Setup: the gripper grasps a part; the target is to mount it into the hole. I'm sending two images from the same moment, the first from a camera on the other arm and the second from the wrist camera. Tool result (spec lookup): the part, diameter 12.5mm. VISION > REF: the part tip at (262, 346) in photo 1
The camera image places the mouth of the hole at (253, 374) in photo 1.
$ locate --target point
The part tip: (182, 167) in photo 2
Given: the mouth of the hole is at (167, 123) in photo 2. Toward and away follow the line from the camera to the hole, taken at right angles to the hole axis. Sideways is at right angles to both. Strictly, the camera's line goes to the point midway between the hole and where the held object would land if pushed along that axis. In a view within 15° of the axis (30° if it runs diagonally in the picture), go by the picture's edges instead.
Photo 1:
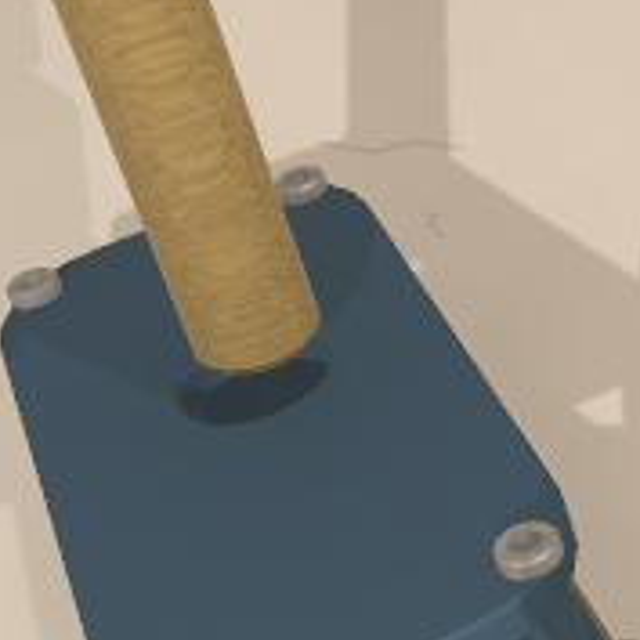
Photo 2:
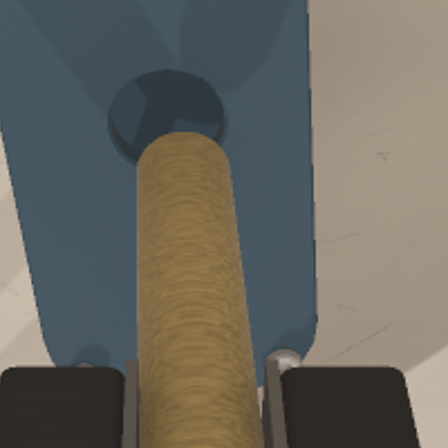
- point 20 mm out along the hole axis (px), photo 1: (181, 199)
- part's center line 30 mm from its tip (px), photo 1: (153, 56)
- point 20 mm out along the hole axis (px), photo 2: (167, 204)
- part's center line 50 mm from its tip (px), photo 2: (198, 412)
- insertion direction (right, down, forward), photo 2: [0.00, -0.62, 0.78]
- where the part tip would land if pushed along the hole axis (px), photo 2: (182, 148)
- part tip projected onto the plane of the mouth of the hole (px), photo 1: (279, 387)
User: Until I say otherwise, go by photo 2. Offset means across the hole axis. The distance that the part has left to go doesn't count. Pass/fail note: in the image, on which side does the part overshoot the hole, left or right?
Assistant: Right
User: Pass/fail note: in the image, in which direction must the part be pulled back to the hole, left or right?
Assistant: Left
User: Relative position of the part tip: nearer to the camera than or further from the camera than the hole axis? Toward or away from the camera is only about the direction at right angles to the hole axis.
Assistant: further
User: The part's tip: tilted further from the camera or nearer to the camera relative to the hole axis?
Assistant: further
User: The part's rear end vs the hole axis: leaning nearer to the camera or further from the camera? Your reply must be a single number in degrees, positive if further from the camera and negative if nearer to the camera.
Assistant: -2
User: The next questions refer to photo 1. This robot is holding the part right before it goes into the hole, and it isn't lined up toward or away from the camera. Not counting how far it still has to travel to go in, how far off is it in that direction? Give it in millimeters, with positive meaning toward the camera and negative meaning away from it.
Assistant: +4.0 mm
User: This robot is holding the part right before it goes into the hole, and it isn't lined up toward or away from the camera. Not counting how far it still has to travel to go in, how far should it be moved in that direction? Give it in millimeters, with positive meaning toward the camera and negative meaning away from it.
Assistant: -4.0 mm
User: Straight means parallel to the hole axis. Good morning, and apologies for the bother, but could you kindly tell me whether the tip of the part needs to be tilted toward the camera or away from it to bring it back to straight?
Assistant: Away
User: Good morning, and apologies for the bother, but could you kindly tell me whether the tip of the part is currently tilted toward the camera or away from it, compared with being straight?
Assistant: Toward
